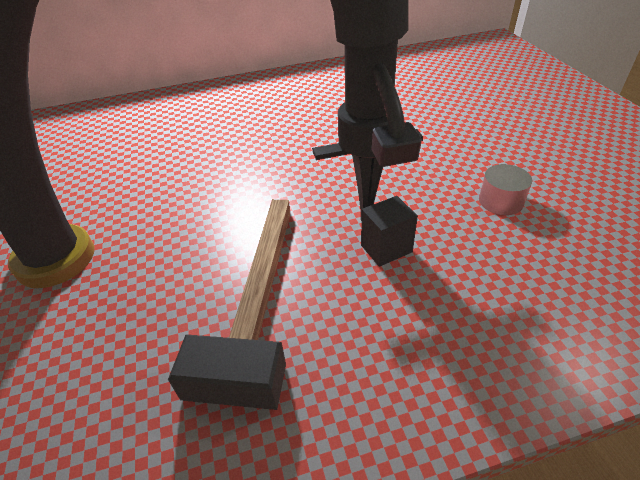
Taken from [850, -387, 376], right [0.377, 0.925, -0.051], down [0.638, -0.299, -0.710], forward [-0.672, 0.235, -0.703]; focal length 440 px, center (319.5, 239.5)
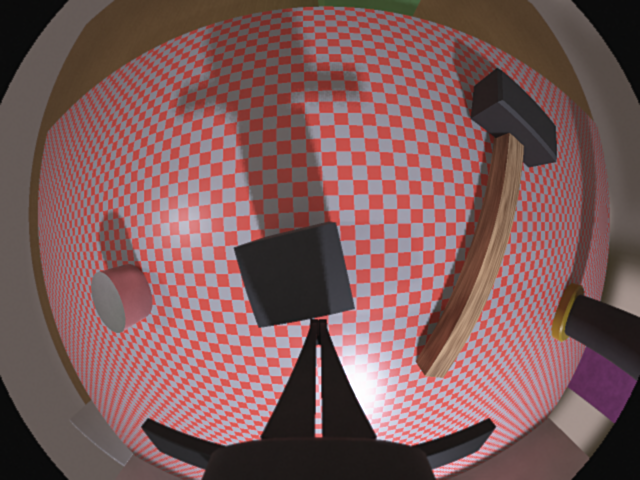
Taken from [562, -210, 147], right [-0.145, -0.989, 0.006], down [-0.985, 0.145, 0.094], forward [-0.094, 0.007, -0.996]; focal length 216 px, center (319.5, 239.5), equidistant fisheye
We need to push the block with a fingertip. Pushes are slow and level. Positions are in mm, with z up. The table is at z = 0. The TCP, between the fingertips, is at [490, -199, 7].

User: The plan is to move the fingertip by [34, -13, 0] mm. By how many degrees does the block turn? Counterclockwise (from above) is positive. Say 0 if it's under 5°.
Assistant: 24
